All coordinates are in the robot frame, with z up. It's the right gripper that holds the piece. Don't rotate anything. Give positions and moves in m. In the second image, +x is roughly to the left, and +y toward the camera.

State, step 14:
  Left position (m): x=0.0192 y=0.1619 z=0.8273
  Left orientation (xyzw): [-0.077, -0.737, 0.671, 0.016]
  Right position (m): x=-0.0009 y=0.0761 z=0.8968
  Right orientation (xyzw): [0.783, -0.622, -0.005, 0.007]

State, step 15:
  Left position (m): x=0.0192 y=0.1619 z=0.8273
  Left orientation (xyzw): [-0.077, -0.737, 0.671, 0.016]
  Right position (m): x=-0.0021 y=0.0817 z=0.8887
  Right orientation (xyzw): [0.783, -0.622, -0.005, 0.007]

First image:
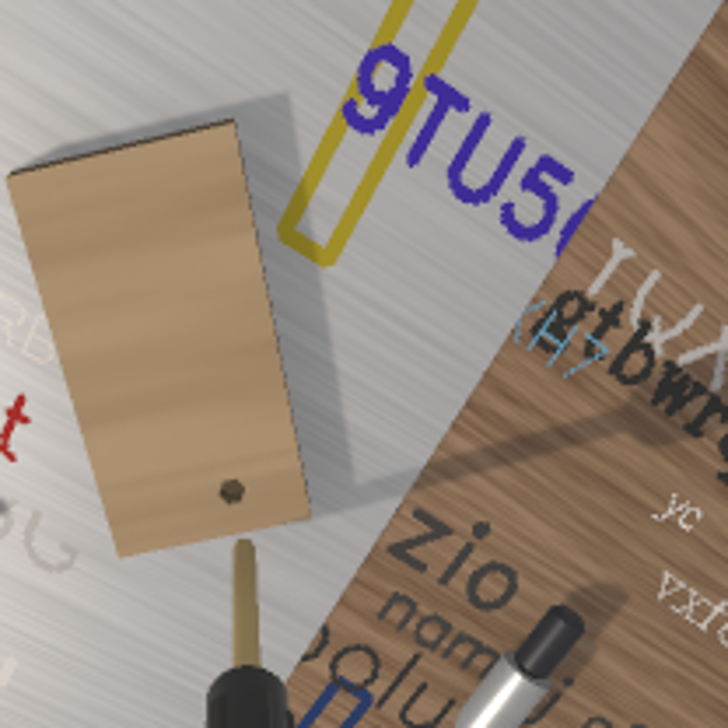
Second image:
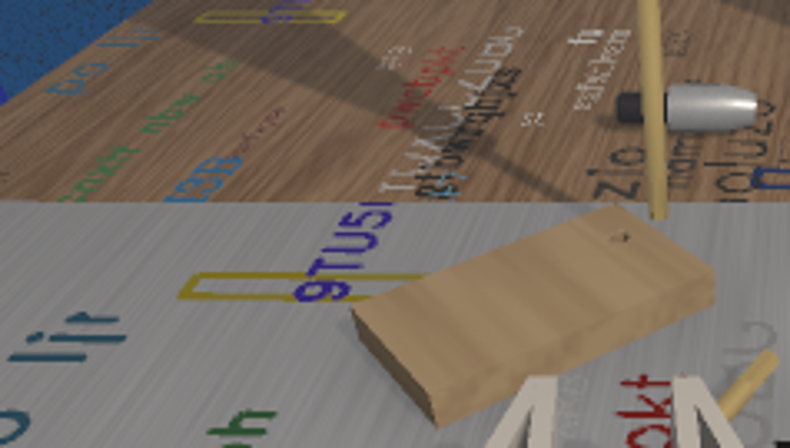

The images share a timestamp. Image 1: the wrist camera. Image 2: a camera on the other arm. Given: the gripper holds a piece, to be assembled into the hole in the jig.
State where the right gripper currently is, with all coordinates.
x=-0.0021 y=0.0817 z=0.8887
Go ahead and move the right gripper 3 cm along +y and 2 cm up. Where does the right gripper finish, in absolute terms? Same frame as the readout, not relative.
x=-0.0021 y=0.1117 z=0.9087
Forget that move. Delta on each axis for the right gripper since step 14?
x=-0.0012 y=0.0056 z=-0.0081
